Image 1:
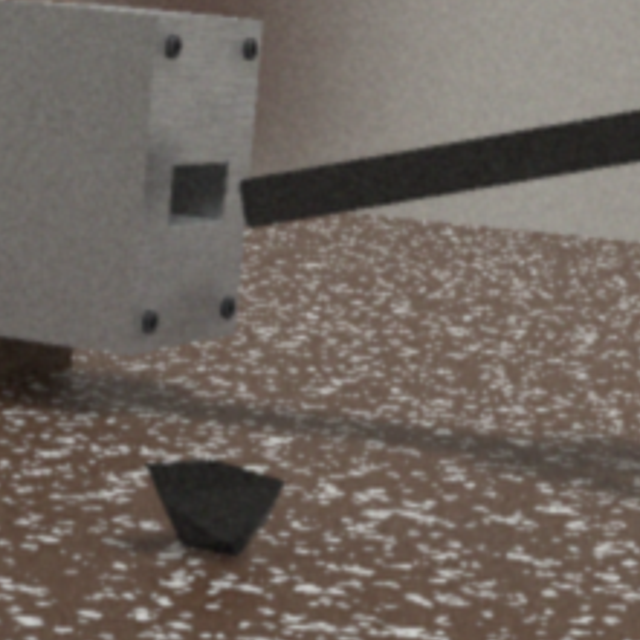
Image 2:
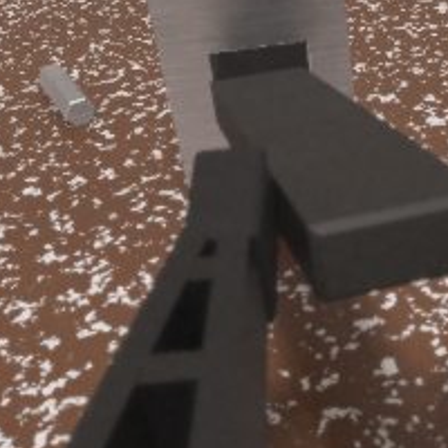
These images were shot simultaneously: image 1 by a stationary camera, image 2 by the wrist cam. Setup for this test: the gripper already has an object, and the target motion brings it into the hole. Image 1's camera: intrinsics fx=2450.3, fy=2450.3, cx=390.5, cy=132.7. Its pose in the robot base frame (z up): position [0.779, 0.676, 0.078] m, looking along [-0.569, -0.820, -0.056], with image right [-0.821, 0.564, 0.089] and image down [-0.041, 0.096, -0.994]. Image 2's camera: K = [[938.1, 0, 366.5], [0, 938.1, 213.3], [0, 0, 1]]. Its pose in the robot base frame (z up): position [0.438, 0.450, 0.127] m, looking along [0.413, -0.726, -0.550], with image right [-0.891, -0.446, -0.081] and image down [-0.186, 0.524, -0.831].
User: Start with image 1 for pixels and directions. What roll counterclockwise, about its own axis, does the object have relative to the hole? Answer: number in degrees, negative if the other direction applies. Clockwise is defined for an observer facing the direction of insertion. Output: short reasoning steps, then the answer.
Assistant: Across its tip, its midline runs from (252, 183) to (258, 221)
Matched to the hole, that would run from (252, 183) to (258, 221)
So it's rolled about 0°
So: 0
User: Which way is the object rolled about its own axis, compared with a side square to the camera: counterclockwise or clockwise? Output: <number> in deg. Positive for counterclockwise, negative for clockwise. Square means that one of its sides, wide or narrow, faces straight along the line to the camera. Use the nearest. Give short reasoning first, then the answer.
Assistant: Across its tip, its midline runs from (252, 183) to (258, 221)
Square to the camera, that would run from (252, 183) to (259, 221)
So it's rolled about 0°
So: 0
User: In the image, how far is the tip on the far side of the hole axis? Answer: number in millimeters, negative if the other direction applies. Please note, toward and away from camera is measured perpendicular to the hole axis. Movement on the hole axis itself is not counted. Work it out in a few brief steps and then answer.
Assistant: Image 1: tip at (255, 202), hole at (199, 194)
Image 2: tip at (259, 94), hole at (260, 70)
Let g be the gap along the axis, d the offset away from image 1's camera, and s the offset downward in image 1
s ≈ 0.2 mm
In image 1 it looks 10.3 mm out along the axis: 0.89 g + 0.45 d = 10.3
In image 2 it looks -0.6 mm across the axis (right is positive): 1.0 d + 0.01 s = -0.6
Solving: g = 11.9 mm, d = -0.6 mm
So: -0.6
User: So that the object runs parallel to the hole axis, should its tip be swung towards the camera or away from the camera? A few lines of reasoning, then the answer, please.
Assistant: If it were straight, the object would be seen about 65° from end-on
It's seen about 74° from end-on
Its back end leans 74 - 65 = 9° away from the camera, so its tip points towards the camera
So: Away
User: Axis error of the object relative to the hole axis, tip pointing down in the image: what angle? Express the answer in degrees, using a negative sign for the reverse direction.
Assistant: 16
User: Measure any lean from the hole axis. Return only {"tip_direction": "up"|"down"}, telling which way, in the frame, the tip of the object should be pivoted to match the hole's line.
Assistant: {"tip_direction": "up"}
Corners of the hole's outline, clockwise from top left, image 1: (173, 166), (228, 163), (223, 220), (168, 227)
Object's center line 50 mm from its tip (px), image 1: (525, 156)
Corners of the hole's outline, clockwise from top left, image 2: (208, 54), (306, 42), (312, 86), (216, 98)
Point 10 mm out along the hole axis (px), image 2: (261, 89)
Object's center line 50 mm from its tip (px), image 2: (302, 139)
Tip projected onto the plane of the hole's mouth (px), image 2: (258, 71)
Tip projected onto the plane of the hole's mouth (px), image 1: (197, 195)
